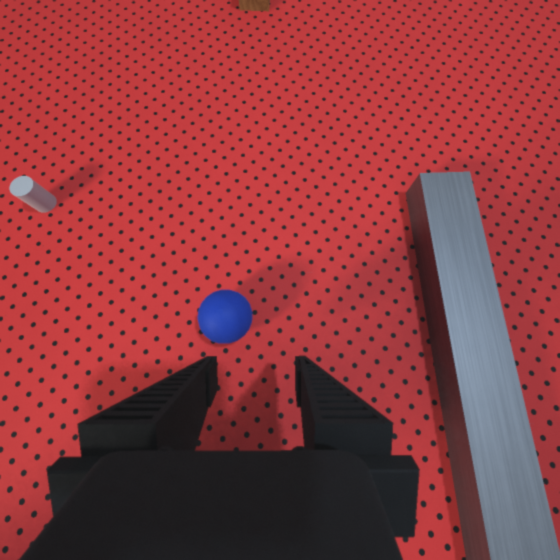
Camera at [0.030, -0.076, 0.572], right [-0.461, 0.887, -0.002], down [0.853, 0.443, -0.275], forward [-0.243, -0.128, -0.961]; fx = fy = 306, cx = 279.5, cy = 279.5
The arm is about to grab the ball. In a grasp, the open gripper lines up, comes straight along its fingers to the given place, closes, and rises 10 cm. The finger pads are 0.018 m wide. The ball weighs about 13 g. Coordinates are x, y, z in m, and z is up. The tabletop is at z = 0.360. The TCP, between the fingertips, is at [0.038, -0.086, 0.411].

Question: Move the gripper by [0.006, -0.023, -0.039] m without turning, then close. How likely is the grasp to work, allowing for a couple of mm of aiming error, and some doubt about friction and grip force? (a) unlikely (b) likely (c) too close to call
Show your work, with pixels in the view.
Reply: Open fingertips: [193, 363] and [255, 362]
Their height above the table: 0.012 m
Way in: clear.
Between the pads: nothing. They close 0.004 m to the side of it.
Answer: a

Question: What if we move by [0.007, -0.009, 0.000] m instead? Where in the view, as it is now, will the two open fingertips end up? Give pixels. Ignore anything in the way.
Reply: [194, 376] and [272, 376]

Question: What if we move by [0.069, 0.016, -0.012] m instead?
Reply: [177, 520] and [258, 519]
